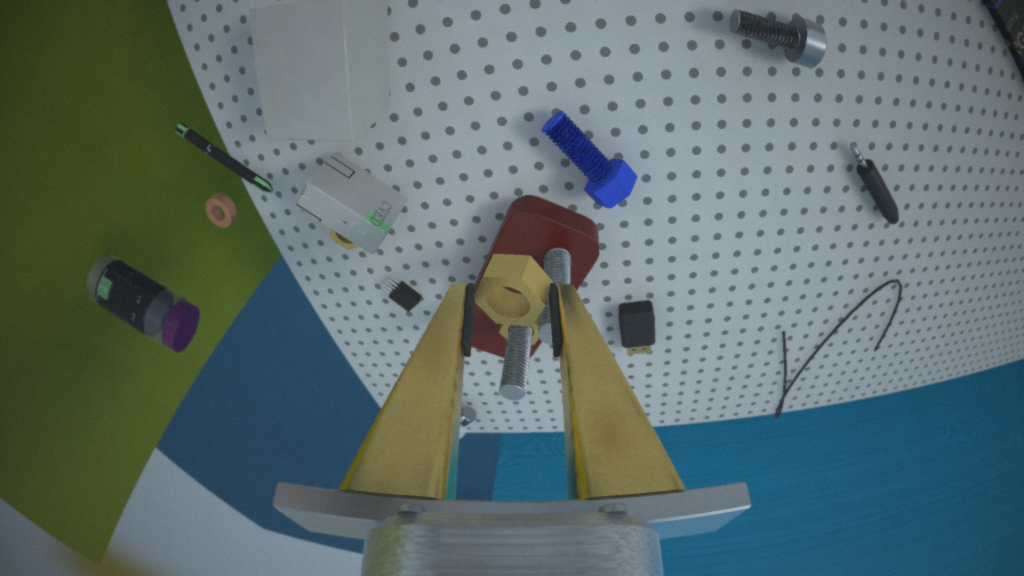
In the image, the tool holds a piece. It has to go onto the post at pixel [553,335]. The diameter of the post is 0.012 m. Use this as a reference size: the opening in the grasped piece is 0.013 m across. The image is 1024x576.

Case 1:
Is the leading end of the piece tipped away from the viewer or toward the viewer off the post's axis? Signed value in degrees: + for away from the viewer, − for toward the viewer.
-5
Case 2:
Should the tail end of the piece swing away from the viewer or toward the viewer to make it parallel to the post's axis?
Toward
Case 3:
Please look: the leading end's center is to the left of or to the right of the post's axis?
Left
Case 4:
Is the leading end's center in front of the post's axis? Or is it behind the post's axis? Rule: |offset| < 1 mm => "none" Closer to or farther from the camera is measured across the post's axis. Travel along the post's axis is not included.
In front
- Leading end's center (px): (517, 278)
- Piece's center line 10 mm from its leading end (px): (508, 302)
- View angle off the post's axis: 47°
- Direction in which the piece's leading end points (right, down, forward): [0.27, -0.69, 0.67]
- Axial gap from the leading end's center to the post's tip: 9.8 mm
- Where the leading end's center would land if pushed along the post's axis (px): (520, 259)
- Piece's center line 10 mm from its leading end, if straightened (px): (513, 301)
